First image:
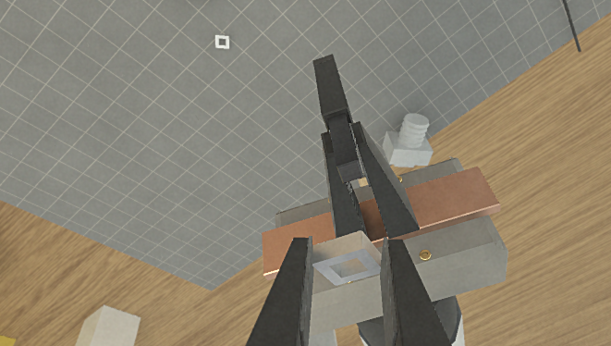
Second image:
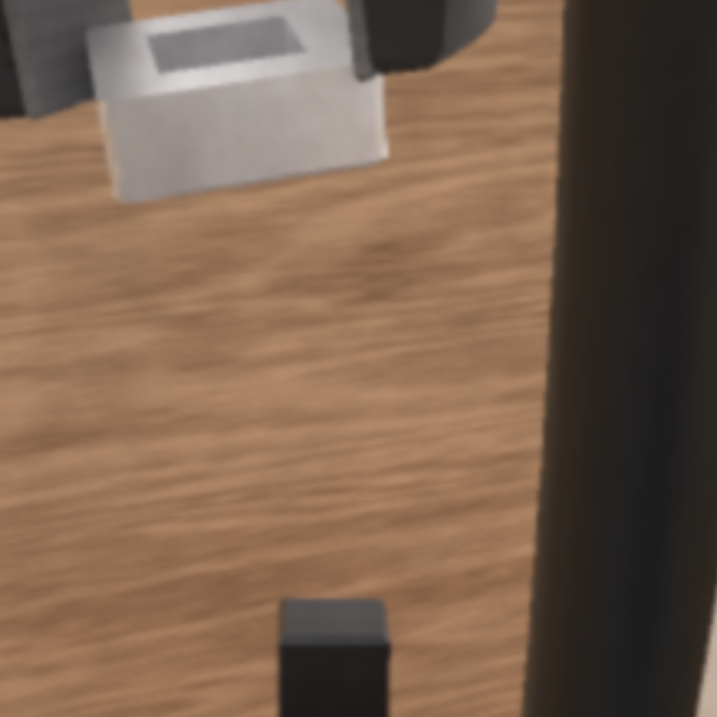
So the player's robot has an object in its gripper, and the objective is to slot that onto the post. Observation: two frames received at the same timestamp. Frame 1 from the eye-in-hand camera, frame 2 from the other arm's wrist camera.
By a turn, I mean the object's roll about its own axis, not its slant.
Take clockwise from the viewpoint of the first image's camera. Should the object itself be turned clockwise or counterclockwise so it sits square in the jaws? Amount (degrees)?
Clockwise, 25 degrees
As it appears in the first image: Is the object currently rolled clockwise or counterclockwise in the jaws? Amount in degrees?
Counterclockwise, 25 degrees
